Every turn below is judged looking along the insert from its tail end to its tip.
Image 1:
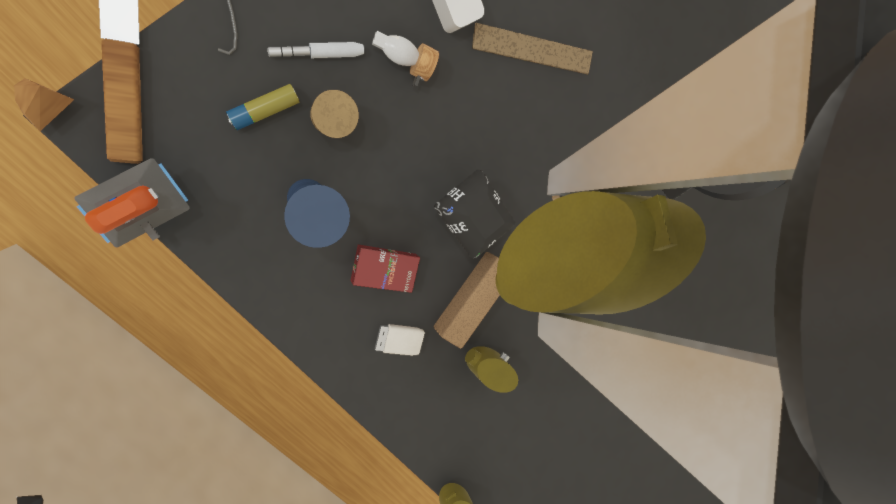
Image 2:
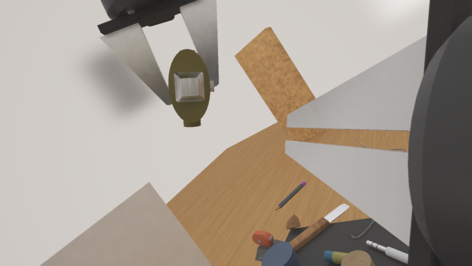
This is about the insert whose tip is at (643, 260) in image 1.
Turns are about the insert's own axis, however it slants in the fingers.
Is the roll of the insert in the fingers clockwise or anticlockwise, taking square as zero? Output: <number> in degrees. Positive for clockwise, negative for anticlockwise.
-20
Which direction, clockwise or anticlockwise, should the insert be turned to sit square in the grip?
Clockwise
